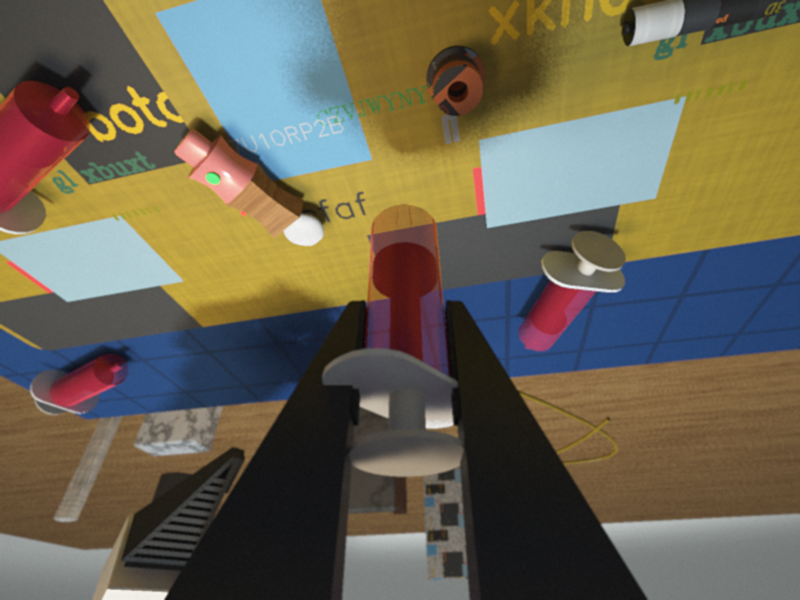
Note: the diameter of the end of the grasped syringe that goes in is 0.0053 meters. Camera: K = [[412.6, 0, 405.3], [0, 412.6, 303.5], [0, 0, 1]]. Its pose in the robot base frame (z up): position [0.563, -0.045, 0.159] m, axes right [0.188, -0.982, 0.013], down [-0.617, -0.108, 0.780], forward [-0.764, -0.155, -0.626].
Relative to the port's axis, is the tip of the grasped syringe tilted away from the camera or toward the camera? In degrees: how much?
0°

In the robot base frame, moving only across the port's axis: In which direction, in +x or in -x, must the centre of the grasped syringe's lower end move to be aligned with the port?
+x

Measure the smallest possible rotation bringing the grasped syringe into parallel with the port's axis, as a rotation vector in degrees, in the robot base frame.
[0, 0, 0]

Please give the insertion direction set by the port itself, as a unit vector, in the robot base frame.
[0.00, 0.00, -1.00]

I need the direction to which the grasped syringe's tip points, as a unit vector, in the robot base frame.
[0.00, 0.00, -1.00]

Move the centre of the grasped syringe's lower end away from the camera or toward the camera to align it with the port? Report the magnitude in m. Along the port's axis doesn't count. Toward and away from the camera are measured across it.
toward, 0.0249 m

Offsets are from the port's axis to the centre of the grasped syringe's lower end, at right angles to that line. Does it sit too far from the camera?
Yes.

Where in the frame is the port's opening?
(458, 92)

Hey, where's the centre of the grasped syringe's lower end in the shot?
(403, 208)

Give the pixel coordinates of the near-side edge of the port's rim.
(457, 81)

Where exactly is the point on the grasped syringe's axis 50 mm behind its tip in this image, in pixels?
(405, 321)

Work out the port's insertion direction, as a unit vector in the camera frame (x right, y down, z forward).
[-0.01, -0.78, 0.63]

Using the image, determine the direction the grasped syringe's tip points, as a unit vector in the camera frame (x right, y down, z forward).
[-0.01, -0.78, 0.63]

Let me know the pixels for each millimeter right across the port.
2.9

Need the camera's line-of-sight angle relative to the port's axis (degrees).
25°

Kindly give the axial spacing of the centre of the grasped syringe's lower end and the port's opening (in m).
0.0287 m

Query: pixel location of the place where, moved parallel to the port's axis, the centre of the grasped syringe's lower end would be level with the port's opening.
(402, 163)

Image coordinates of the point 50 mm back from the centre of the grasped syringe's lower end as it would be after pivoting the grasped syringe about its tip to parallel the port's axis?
(405, 321)
